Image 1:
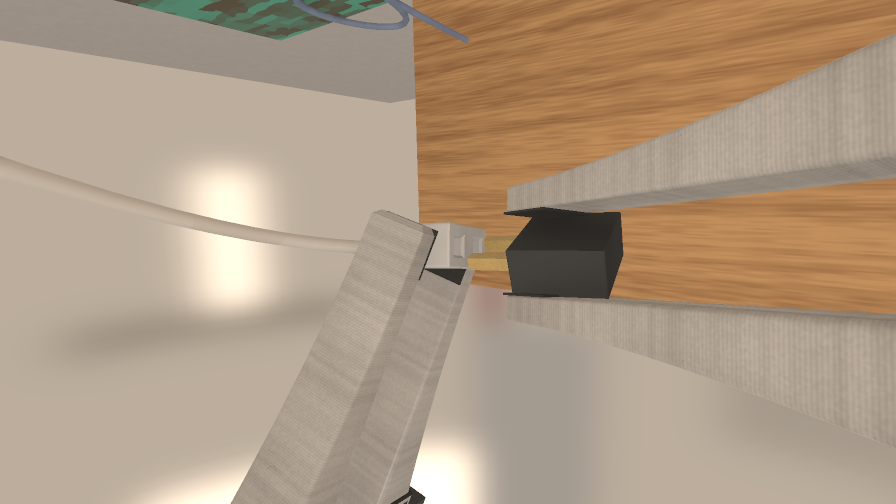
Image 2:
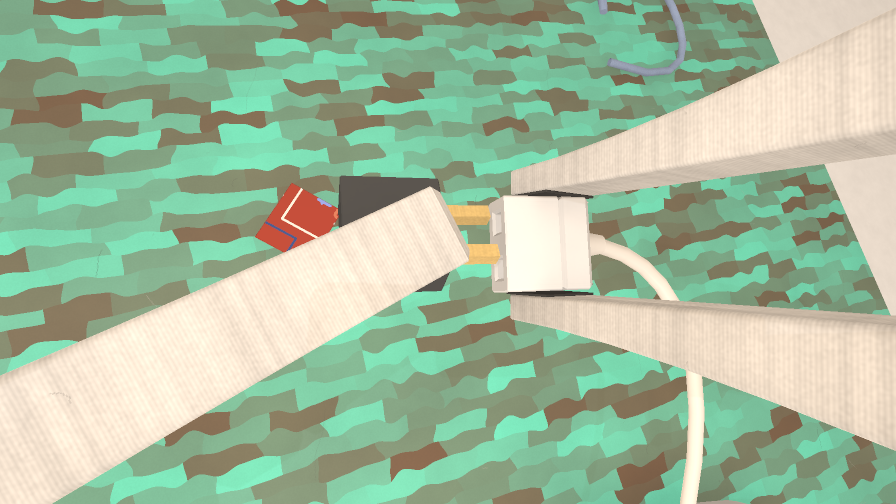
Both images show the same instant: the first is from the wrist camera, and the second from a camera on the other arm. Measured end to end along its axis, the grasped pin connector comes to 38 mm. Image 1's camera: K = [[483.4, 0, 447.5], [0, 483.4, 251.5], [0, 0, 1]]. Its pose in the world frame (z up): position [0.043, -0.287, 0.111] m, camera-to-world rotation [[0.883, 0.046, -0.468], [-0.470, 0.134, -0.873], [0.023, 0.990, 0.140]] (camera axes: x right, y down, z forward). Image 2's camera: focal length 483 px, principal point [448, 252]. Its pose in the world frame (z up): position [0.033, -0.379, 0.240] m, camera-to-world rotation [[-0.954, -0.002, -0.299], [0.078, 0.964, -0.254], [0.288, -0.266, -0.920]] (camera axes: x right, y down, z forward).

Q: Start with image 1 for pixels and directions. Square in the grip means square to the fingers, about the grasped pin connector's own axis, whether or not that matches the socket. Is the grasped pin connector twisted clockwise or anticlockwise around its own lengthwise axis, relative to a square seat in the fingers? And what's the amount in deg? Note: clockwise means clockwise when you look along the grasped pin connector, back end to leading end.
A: 28° anticlockwise
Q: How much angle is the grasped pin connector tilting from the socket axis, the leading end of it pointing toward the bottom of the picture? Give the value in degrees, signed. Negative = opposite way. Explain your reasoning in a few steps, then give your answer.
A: Leading end at [478, 252]
30 mm back along its center line: [583, 253]
If it were straight, that would be at [583, 251]
The difference has a component of 1.8 px toward the bottom of the picture
At about 3.83 px/mm, that's 1.8 / 3.83 = 0.5 mm
Its back end leans asin(0.5 / 30) = 1° that way, so its leading end points toward the top of the picture
Answer: -1
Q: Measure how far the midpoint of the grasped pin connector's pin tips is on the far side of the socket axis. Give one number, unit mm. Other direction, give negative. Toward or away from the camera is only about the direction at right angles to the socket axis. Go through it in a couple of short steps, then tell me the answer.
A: Image 1: leading end at [478, 252], socket at [468, 247]
Image 2: leading end at [491, 234], socket at [497, 245]
Let g be the gap along the axis, d the offset away from image 1's camera, and s the offset downward in image 1
s ≈ 1.5 mm
In image 1 it looks 2.9 mm out along the axis: 0.9 g + 0.44 d = 2.9
In image 2 it looks -2.9 mm across the axis (down is positive): -0.99 d - 0.15 s = -2.9
Solving: g = 1.9 mm, d = 2.7 mm
Answer: 2.7
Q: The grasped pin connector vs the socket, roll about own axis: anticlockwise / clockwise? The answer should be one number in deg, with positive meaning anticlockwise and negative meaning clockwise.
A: 28
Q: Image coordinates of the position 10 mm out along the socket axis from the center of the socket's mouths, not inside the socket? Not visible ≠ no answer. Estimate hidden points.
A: [501, 246]
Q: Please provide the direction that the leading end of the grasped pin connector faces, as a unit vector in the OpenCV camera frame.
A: [-0.88, -0.01, 0.48]
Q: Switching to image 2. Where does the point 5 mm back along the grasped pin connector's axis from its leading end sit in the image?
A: [473, 234]
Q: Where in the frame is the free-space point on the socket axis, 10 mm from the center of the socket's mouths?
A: [460, 245]
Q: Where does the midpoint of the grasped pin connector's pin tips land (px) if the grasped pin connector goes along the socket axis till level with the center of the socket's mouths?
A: [499, 234]
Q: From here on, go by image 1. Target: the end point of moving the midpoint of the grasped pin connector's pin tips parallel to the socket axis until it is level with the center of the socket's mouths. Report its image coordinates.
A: [472, 252]
